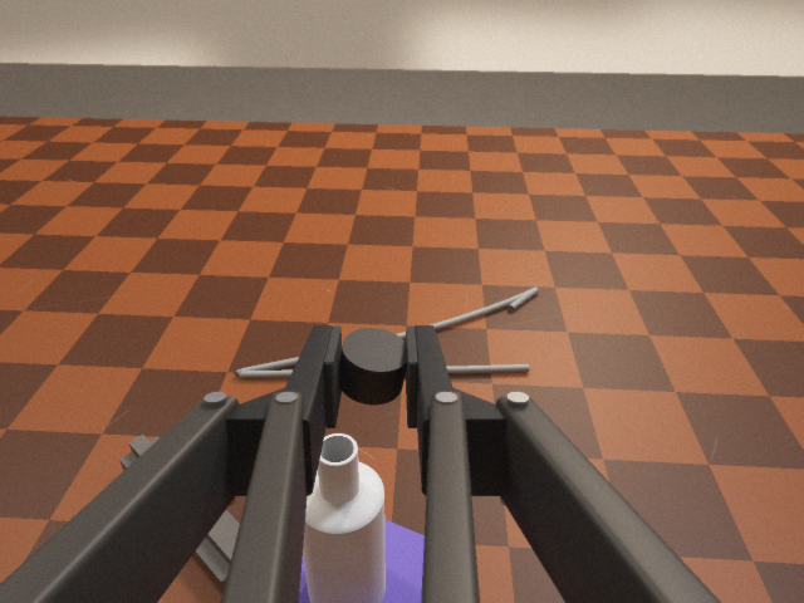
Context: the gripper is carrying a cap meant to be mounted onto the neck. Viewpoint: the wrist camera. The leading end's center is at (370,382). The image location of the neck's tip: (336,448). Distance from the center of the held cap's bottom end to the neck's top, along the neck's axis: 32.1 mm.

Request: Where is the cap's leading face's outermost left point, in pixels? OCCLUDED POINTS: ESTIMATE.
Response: (337,380)
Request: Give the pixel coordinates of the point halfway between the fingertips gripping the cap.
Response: (374,355)
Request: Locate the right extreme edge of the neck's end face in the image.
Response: (357,447)
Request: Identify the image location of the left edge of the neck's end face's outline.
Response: (315,450)
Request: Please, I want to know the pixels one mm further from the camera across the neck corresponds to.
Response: 2.5
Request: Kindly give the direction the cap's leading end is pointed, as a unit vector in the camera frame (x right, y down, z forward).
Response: [-0.15, 0.82, 0.54]
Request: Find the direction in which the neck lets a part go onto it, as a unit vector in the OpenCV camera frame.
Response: [0.00, 0.83, 0.56]
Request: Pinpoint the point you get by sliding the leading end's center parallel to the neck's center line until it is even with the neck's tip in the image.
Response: (372,459)
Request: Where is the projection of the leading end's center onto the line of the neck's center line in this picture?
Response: (330,372)
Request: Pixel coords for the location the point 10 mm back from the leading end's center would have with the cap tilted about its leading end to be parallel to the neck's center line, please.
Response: (369,354)
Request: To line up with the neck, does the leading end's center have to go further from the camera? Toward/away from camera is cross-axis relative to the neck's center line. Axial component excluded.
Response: Yes
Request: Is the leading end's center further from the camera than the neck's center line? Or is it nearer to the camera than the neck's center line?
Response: Nearer
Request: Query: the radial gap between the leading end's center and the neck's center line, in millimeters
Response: 12.1 mm
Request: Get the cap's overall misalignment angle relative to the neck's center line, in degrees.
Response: 9°
